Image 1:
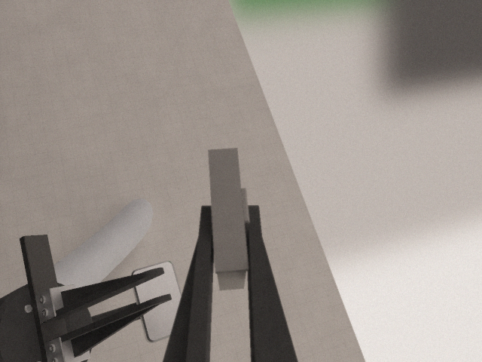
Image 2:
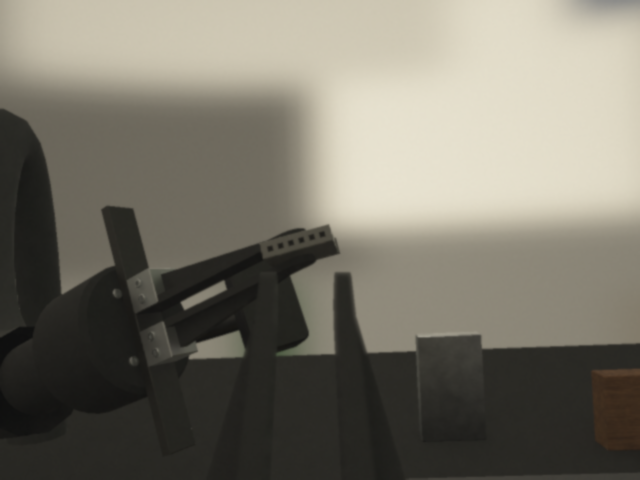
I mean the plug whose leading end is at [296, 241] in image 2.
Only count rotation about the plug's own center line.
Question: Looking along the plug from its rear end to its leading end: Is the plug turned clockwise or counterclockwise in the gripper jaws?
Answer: Counterclockwise

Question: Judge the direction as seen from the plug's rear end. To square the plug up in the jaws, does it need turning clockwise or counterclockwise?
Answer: Clockwise
